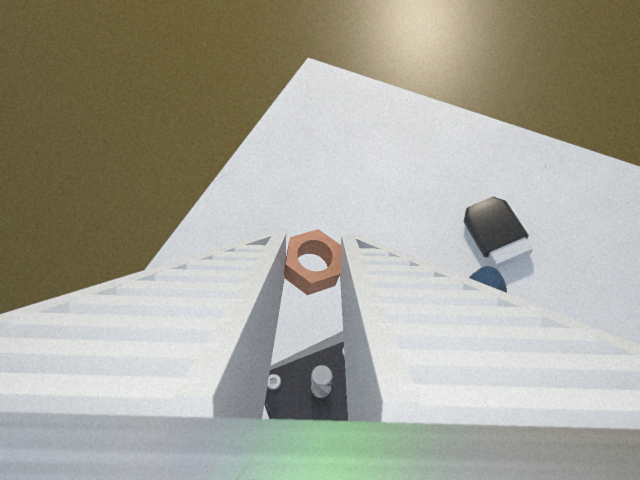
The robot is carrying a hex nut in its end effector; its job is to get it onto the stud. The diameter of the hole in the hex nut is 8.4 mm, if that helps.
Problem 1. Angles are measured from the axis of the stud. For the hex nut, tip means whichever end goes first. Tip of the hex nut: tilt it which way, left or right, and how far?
8° to the right
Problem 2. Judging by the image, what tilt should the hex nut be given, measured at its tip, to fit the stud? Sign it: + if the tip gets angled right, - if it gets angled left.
8°
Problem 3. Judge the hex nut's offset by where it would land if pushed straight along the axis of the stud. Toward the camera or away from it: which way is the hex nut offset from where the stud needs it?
Away
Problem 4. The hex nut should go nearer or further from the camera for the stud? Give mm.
Nearer, 1.0 mm.
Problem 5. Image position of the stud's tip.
(321, 375)
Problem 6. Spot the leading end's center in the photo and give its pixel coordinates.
(310, 268)
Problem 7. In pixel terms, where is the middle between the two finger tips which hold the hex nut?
(313, 253)
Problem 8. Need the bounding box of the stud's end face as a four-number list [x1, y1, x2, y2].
[311, 365, 332, 385]
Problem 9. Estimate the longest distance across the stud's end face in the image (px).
21 px
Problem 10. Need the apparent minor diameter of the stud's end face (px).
20 px
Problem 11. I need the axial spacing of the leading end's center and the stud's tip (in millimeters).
78.1 mm
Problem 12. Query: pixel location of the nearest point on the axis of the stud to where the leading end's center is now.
(328, 272)
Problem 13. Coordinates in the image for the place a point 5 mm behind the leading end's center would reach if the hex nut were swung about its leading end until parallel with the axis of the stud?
(310, 258)
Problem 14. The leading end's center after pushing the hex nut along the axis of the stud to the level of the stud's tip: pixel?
(310, 372)
